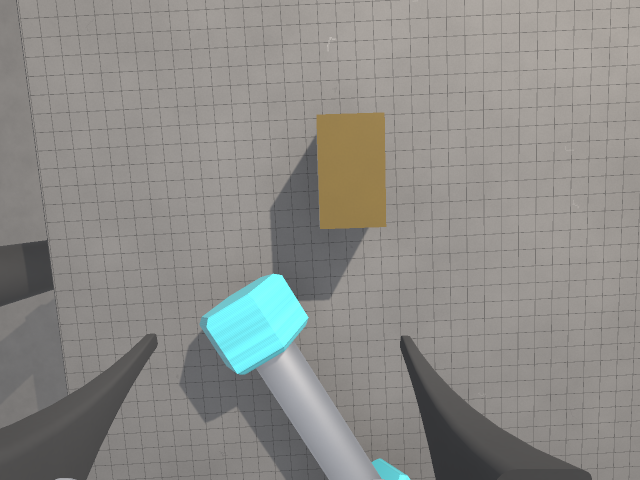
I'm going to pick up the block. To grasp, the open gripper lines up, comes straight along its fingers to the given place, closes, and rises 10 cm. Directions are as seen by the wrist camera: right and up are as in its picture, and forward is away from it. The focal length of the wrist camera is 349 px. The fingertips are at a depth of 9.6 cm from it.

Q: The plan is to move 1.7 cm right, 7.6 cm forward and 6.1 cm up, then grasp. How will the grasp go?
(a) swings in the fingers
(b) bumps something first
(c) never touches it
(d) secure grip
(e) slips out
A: d

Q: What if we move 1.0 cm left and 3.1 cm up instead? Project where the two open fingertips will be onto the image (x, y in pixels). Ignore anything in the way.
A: (121, 227) and (365, 229)

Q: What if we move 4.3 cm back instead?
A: (25, 419) and (464, 421)

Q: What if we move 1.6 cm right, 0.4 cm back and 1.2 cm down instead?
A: (208, 387) and (462, 389)

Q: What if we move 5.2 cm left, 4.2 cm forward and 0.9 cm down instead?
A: (75, 332) and (245, 333)

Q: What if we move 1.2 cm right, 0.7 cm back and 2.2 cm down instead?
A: (192, 432) and (454, 433)

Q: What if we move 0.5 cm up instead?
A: (157, 319) and (400, 321)

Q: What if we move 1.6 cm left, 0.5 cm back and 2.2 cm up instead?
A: (86, 259) and (343, 261)
